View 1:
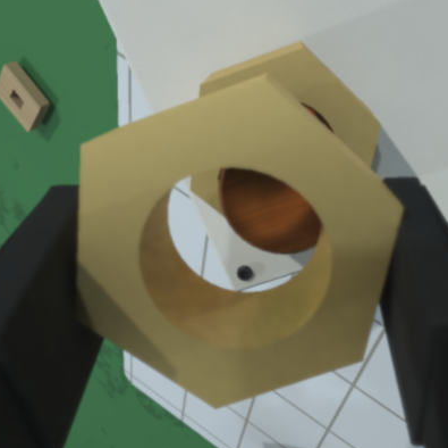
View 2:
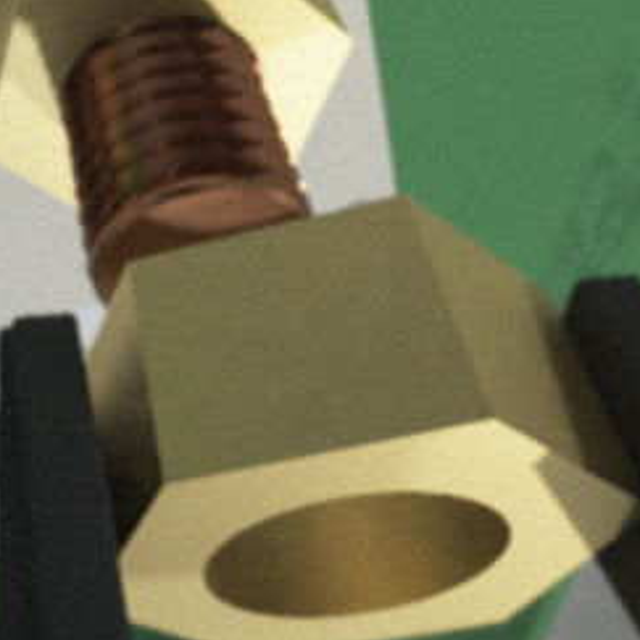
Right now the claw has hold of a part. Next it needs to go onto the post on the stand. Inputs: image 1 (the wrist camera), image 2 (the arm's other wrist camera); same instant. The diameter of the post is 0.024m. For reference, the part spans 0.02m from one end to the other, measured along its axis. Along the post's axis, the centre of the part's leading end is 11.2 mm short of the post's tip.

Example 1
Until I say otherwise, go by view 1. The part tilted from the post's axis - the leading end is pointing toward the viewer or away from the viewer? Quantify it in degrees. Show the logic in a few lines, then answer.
Leading end at [245, 221]
20 mm back along its center line: [237, 263]
If it were straight, that would be at [236, 274]
The difference has a component of 11.2 px toward the viewer
At about 7.1 px/mm, that's 11.2 / 7.1 = 1.6 mm
Its tail end leans asin(1.6 / 20) = 5° that way, so its leading end points away from the viewer
Answer: 5° away

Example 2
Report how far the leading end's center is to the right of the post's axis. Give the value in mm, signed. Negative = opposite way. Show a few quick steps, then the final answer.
Leading end at [245, 221], post at [283, 195]
Gap along the axis ≈ 11.2 mm
Pushed straight on, it lands at [249, 199]
Its miss has a component of 33.8 px to the left
Scale that way ≈ 5.71 px/mm
Offset = 33.8 / 5.71 = 5.9 mm
Answer: -5.9

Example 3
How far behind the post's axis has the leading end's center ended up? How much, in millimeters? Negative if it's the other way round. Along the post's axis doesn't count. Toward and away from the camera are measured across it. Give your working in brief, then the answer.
View 1: leading end at [245, 221], post at [283, 195]
View 2: leading end at [295, 349], post at [206, 268]
Let g be the gap along the axis, d the offset away from view 1's camera, and s the offset to the right in view 1
s ≈ -5.9 mm
In view 1 it looks 4.1 mm out along the axis: 0.3 g + 0.95 d + 0.09 s = 4.1
In view 2 it looks 9.1 mm out along the axis: 0.76 g - 0.6 d - 0.26 s = 9.1
Solving: g = 11.0 mm, d = 1.4 mm
Answer: 1.4
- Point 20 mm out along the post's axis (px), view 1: [283, 237]
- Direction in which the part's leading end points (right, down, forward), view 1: [-0.09, -0.43, 0.90]
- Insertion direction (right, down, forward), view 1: [-0.08, -0.50, 0.87]
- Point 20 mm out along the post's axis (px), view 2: [250, 437]
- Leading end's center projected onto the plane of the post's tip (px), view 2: [267, 261]
